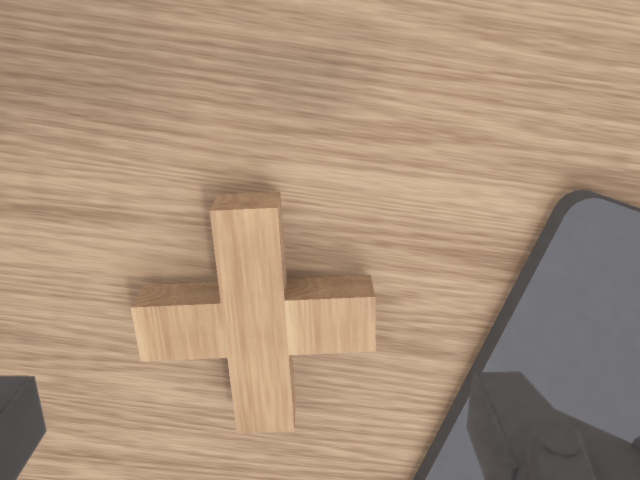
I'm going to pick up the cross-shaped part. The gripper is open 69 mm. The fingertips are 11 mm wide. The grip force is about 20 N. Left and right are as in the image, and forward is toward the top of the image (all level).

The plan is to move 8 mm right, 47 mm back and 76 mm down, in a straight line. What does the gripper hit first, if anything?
Nothing

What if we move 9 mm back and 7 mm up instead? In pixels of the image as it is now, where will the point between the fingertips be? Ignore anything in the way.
(254, 477)

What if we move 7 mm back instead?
(257, 439)

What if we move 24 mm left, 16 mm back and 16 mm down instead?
(147, 419)

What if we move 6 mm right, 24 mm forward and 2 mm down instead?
(292, 260)

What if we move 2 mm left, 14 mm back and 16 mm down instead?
(254, 413)

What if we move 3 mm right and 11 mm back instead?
(278, 455)
